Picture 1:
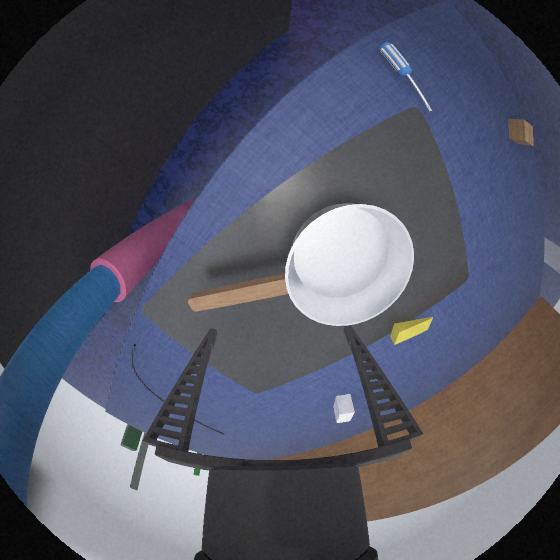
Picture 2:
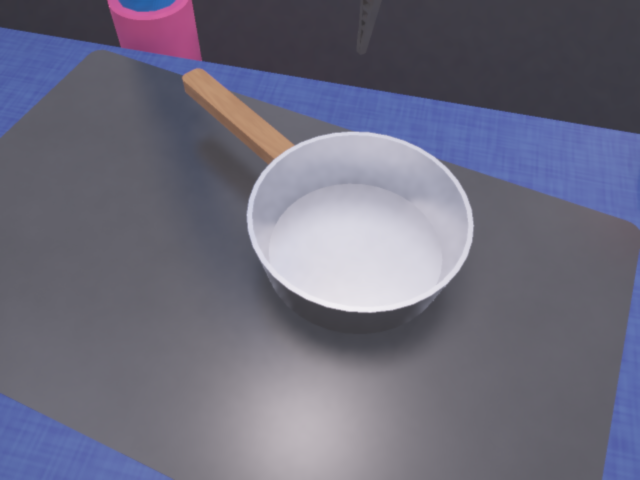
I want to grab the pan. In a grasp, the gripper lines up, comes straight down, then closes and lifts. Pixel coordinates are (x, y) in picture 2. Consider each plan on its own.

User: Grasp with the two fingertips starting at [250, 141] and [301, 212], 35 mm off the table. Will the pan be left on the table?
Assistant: Yes.

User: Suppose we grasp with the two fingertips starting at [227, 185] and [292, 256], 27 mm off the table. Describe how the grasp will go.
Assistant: It swings in the fingers, since they grip too far from its center of mass.

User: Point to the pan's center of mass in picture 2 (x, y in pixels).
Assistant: [349, 232]
